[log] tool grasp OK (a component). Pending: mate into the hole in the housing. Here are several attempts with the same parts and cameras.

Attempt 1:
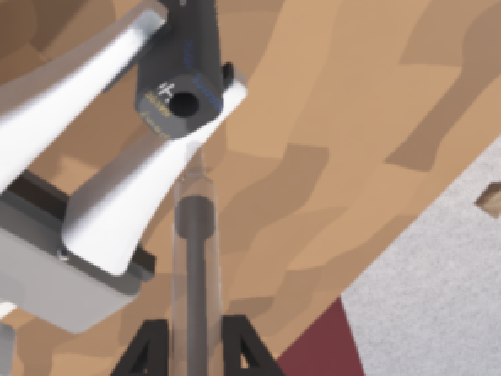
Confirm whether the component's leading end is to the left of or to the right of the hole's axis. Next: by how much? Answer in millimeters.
Right, 2 mm
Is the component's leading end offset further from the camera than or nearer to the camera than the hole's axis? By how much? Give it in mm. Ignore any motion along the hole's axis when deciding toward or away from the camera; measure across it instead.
Further, 8 mm
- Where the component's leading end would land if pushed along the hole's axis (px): (193, 130)

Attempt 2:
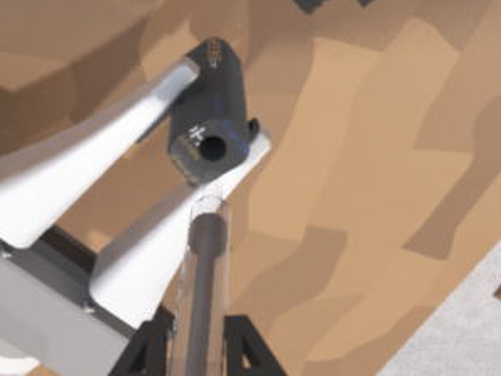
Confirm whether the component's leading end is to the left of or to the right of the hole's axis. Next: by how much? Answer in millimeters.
0 mm
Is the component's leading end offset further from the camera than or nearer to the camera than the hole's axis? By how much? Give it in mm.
Further, 3 mm
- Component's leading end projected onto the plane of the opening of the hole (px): (213, 159)

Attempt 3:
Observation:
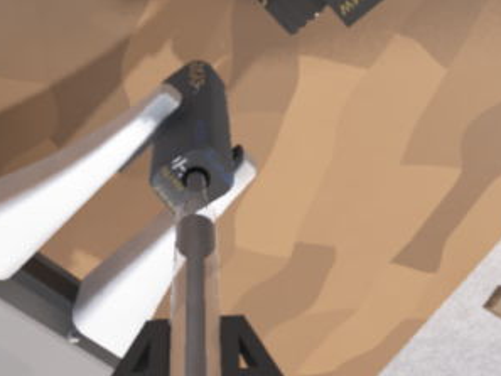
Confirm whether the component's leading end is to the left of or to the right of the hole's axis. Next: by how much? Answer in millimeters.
0 mm
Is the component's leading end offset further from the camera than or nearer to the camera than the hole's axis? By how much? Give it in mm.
0 mm
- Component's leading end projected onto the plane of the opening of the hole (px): (196, 179)

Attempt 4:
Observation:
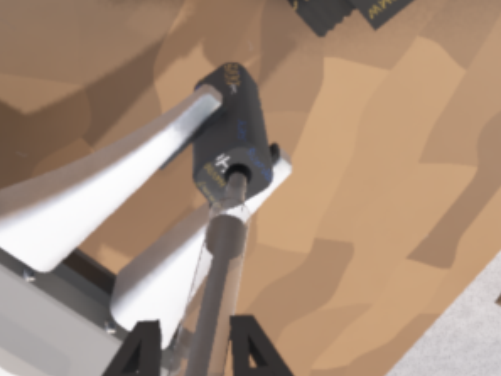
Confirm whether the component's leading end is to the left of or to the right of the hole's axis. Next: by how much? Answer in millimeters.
0 mm
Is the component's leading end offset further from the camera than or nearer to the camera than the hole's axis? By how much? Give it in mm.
Nearer, 4 mm
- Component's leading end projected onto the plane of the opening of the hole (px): (236, 162)

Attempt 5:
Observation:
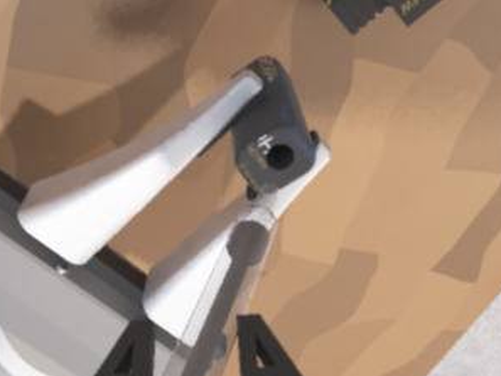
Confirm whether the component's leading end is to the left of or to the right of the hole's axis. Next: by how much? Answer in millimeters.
Left, 4 mm
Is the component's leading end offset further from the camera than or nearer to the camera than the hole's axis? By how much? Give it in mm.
Further, 2 mm
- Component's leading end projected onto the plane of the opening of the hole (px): (266, 168)

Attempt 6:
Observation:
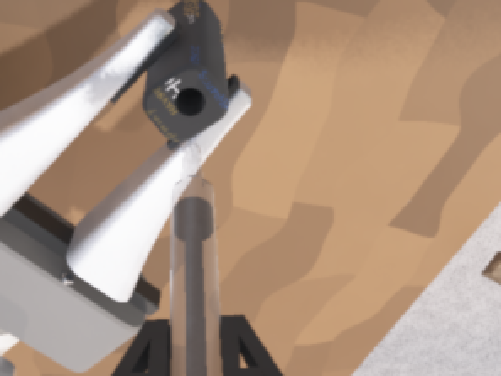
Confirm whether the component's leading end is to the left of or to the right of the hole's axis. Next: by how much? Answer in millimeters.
Right, 1 mm
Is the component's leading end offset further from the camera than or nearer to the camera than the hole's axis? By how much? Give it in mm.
Further, 8 mm
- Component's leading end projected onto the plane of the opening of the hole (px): (192, 129)

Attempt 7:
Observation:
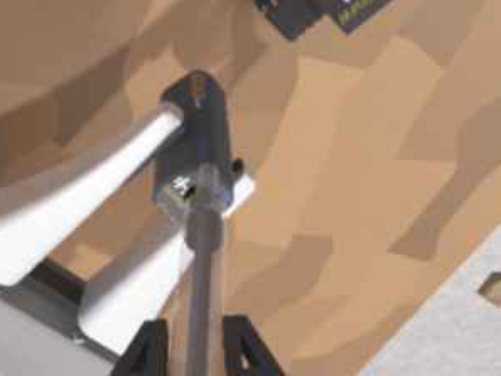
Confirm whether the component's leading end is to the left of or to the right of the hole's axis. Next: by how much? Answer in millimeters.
Right, 3 mm
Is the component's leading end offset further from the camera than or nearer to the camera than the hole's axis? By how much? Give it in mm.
Nearer, 10 mm
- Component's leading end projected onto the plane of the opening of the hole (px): (207, 165)

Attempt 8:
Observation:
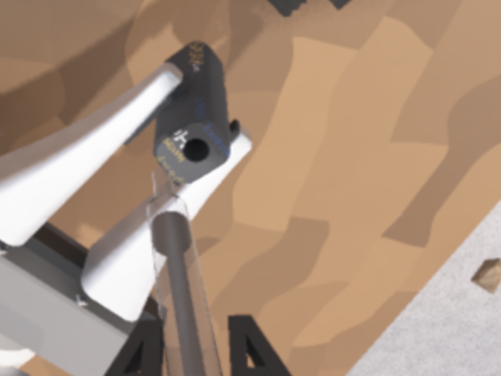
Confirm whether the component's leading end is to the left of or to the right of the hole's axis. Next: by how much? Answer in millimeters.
Left, 9 mm
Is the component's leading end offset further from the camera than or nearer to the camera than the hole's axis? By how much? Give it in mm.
Nearer, 4 mm
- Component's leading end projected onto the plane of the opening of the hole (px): (163, 137)
